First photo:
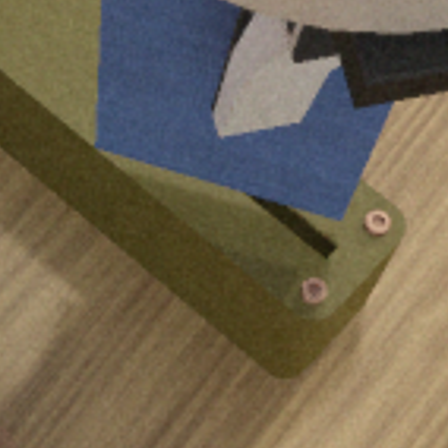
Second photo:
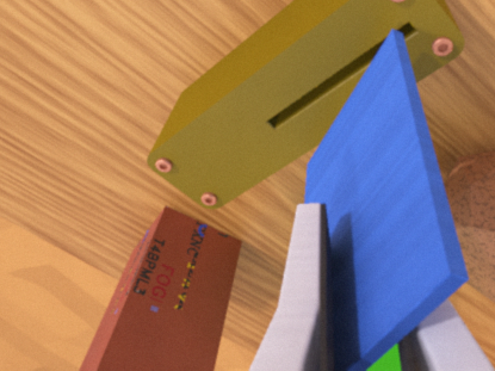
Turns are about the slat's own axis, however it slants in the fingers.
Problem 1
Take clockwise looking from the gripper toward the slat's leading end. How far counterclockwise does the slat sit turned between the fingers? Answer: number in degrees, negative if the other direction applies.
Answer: -31

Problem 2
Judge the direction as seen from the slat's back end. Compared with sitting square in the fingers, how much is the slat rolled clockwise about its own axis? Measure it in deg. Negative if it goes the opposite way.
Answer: +31
